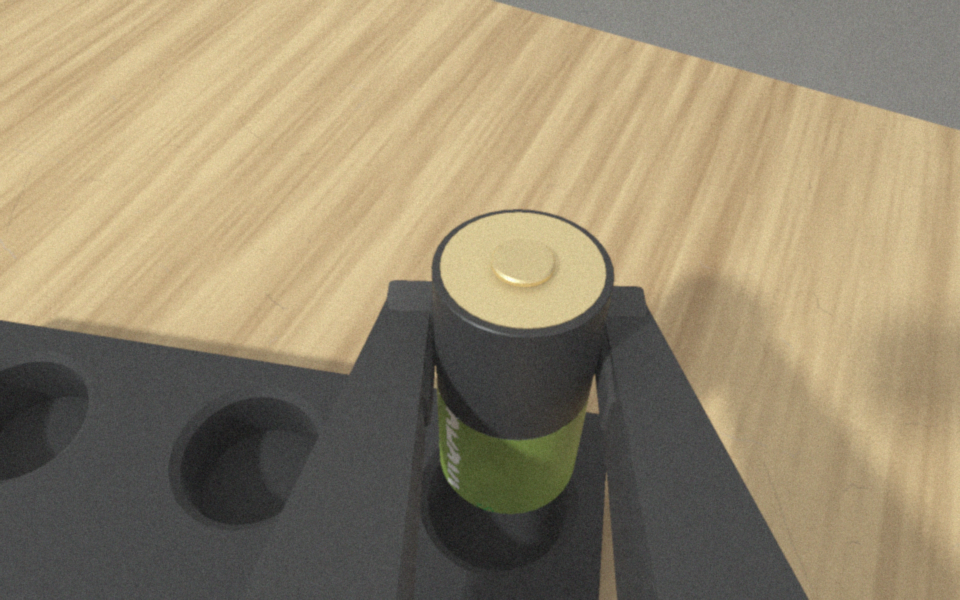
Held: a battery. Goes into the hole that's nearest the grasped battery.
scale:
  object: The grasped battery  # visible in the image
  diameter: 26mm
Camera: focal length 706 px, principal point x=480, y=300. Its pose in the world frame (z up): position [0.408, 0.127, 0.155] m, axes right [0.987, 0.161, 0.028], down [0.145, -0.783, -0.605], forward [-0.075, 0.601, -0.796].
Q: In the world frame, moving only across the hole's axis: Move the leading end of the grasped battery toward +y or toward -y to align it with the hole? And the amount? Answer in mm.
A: -y, 5 mm
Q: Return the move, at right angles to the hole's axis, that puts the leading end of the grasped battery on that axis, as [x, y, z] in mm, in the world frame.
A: [-0.5, -5.1, 0.0]
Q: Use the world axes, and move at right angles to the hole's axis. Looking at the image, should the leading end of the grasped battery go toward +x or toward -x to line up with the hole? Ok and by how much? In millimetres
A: -x, 1 mm
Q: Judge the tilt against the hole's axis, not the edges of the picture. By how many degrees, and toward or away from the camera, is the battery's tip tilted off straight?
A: 6 degrees, toward the camera.
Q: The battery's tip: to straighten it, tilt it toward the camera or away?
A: Away, by 6°.
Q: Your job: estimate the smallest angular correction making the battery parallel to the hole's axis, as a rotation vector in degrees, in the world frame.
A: [6, 2, 0]
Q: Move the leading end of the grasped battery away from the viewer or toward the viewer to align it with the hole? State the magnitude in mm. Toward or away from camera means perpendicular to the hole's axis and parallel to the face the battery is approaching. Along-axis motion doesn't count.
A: Toward, 5 mm
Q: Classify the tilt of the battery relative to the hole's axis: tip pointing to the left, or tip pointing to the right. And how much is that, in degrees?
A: Right, 2°
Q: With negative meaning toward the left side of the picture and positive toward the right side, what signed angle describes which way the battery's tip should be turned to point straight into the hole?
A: -2°
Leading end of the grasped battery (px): x=507, y=452
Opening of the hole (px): x=498, y=495
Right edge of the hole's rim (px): x=569, y=505
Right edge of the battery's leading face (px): x=574, y=460
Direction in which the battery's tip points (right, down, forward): [-0.02, 0.69, 0.73]
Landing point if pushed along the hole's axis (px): x=504, y=472
